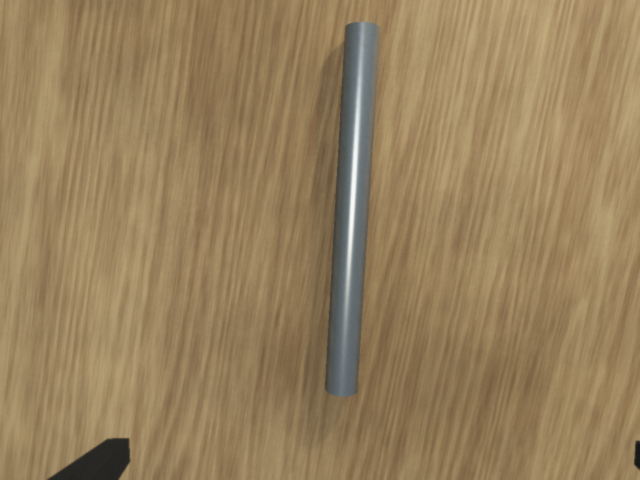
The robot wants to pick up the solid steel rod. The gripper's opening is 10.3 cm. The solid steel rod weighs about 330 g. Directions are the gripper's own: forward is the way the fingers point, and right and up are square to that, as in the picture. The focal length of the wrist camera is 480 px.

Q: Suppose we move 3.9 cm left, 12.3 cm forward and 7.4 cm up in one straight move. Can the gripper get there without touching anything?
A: Yes.

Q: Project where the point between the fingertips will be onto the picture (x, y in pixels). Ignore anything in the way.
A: [264, 143]

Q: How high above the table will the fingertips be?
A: 3.4 cm
